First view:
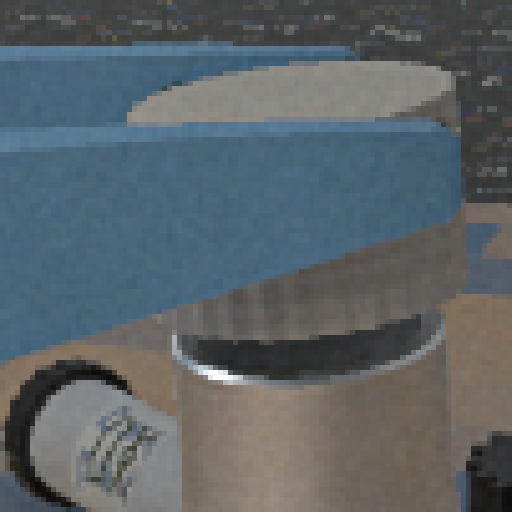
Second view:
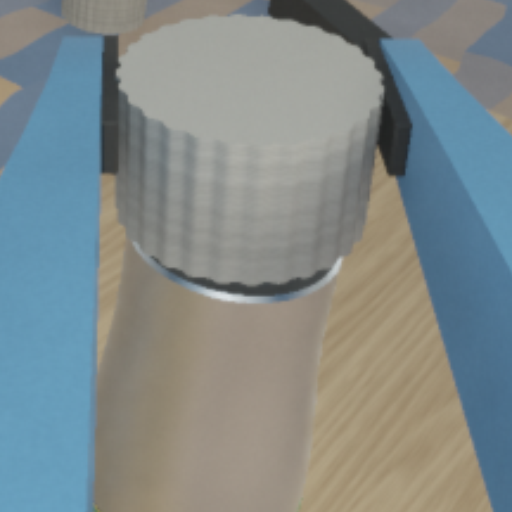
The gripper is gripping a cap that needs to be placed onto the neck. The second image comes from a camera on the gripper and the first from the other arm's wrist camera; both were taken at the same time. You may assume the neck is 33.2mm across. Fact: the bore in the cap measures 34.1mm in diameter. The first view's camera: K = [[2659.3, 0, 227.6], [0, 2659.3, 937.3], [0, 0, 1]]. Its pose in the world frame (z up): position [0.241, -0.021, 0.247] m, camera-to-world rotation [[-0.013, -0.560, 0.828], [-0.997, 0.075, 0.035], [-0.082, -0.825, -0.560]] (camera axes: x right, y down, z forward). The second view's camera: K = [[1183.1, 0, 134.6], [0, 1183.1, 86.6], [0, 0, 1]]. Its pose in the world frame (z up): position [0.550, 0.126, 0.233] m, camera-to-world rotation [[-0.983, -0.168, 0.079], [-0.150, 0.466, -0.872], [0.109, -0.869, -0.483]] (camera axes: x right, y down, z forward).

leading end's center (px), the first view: x=309, y=292
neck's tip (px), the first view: x=308, y=327
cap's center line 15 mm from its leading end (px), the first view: x=297, y=165
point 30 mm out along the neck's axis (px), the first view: x=291, y=75
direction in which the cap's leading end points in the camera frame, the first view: [0.11, 0.87, 0.48]
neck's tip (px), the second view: x=235, y=229
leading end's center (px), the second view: x=239, y=205
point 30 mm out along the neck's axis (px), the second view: x=267, y=57
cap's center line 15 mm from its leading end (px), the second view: x=245, y=120
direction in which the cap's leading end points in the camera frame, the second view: [-0.01, 0.87, 0.50]
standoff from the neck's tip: 4 mm
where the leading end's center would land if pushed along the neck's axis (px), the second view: x=235, y=227
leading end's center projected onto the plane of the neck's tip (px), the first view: x=311, y=326
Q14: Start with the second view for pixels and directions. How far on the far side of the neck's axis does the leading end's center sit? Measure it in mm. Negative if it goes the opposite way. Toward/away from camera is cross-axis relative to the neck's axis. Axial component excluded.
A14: 0
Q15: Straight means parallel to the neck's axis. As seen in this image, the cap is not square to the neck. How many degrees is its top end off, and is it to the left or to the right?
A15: 5 degrees, to the left
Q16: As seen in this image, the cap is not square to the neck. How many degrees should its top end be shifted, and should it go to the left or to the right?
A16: 5 degrees, to the right
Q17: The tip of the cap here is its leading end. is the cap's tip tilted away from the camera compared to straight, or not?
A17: yes
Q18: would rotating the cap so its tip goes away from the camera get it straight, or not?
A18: no
